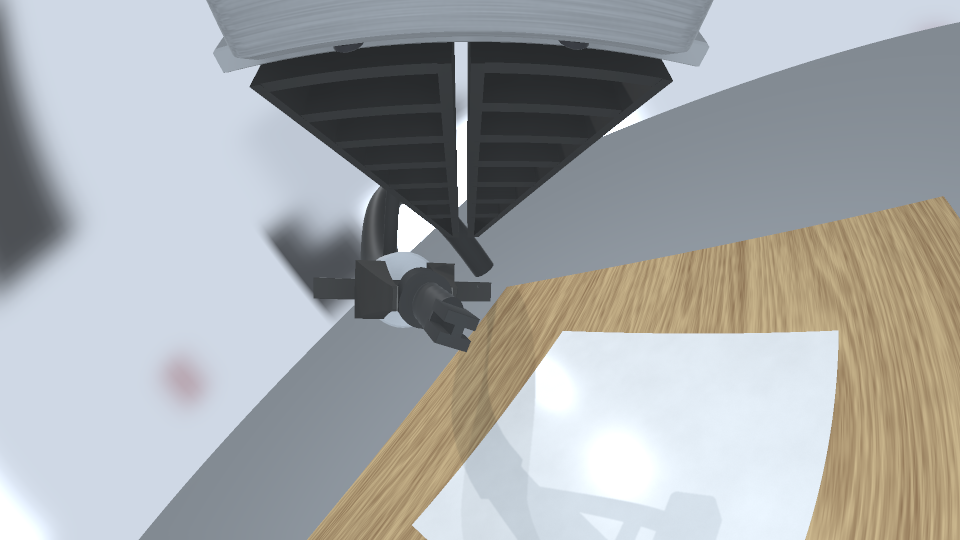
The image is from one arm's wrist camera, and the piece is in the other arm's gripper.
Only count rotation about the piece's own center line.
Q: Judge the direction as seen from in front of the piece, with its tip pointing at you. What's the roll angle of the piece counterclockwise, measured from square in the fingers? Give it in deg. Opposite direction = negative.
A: -19
